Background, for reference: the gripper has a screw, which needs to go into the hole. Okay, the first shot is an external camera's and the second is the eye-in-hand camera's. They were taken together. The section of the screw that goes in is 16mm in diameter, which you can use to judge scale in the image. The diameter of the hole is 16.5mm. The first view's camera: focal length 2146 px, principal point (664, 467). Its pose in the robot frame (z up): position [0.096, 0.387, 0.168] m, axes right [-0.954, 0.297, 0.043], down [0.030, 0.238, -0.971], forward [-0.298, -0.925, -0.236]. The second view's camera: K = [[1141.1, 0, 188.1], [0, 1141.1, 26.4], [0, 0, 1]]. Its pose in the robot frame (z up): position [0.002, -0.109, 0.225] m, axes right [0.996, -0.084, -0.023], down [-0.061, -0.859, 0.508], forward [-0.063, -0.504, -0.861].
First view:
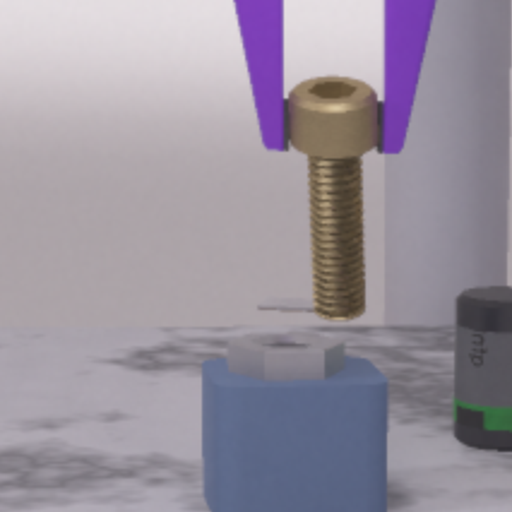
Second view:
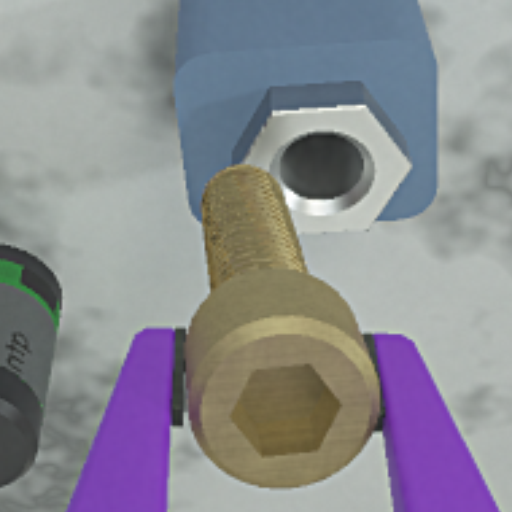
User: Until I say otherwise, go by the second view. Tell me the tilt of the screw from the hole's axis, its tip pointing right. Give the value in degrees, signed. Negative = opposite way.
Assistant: -5
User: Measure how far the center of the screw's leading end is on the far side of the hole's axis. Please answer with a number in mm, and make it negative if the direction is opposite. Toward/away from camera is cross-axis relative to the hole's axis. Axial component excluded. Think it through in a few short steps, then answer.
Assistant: The second view: tip at (242, 202), hole at (321, 173)
The first view: tip at (339, 310), hole at (286, 341)
Let g be the gap along the axis, d the offset away from the second view's camera, and s the offset to the right in the second view
s ≈ -15.4 mm
In the second view it looks 3.6 mm out along the axis: 0.62 g + 0.79 d + 0.04 s = 3.6
In the first view it looks 9.4 mm out along the axis: 0.98 g + 0.18 d - 0.03 s = 9.4
Solving: g = 9.5 mm, d = -2.1 mm
Answer: -2.1
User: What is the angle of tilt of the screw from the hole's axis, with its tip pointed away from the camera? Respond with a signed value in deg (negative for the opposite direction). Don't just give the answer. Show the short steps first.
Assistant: If it were straight, the screw would be seen about 39° from end-on
It's seen about 23° from end-on
Its rear end leans 39 - 23 = 16° towards the camera, so its tip points away from the camera
Answer: 16
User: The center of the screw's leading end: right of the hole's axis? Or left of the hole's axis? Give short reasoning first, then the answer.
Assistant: Tip at (242, 202), hole at (321, 173)
Gap along the axis ≈ 9.5 mm
Pushed straight in, it lands at (241, 170)
Its miss has a component of 79.7 px left
Scale that way ≈ 5.2 px/mm
Offset = 79.7 / 5.2 = 15.3 mm
Answer: left
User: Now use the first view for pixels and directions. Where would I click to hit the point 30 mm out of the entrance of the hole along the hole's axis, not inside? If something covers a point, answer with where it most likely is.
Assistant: (287, 240)
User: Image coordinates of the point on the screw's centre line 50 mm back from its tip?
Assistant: (334, 154)
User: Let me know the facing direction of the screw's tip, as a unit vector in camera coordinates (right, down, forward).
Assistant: [-0.05, 0.86, 0.52]
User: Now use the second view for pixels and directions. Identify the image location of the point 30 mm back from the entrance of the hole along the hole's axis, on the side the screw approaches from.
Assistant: (335, 282)
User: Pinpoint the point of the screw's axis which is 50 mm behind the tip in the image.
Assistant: (270, 335)
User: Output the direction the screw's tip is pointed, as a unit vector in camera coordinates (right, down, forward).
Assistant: [-0.03, -0.23, 0.97]
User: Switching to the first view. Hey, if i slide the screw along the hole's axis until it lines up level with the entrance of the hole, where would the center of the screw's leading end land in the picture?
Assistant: (339, 341)
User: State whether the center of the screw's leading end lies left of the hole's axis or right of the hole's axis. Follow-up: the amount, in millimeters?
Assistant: right, 15.5 mm
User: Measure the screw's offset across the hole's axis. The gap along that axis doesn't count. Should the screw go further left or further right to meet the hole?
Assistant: left
